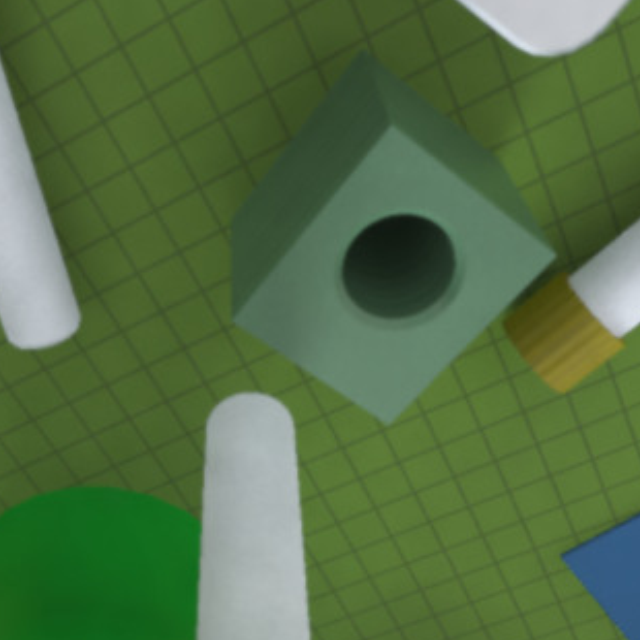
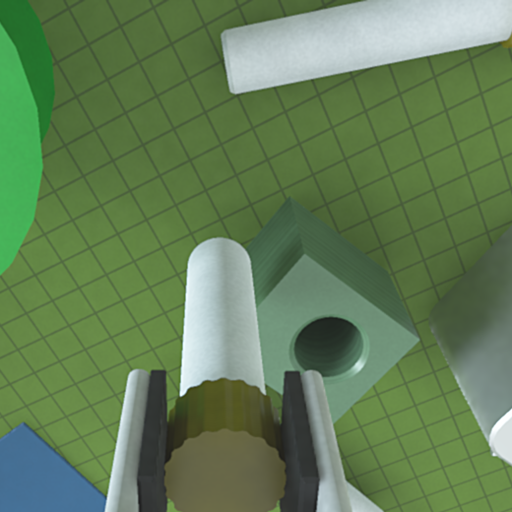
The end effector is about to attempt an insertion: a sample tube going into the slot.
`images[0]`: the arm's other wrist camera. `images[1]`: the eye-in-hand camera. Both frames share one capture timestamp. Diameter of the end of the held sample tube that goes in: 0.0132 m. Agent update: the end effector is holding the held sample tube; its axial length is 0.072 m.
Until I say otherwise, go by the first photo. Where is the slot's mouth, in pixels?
[399, 271]
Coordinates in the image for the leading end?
[250, 426]
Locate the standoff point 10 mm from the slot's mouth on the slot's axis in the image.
[409, 304]
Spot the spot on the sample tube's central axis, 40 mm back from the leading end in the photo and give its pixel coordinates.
[252, 604]
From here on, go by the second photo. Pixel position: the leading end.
[219, 265]
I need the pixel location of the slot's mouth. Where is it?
[329, 350]
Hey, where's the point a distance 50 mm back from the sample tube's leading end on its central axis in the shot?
[222, 391]
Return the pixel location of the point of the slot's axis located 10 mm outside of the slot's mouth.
[335, 373]
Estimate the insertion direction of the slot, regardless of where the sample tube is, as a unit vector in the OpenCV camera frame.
[0.01, -0.52, 0.85]
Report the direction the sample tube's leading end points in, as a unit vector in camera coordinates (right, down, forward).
[0.01, -0.51, 0.86]
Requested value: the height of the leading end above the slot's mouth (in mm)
0.2 mm
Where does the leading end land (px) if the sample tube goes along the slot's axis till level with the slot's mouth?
[219, 265]
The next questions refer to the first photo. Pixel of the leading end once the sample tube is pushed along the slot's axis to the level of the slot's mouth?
[249, 426]
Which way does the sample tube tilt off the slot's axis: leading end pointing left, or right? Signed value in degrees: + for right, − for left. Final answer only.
0
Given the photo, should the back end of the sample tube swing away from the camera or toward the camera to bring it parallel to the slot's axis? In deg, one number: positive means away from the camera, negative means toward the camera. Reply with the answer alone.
0
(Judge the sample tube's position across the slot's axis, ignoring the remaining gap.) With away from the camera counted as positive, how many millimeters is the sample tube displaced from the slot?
21.1 mm
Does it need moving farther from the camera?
No.
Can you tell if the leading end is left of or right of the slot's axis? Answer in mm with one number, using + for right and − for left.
-24.2
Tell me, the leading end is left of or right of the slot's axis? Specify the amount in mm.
Left, 24.2 mm
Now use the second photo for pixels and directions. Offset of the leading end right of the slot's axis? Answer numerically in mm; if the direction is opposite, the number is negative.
-20.6
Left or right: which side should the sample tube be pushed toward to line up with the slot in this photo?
right
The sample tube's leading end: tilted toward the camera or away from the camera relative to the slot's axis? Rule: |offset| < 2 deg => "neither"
neither
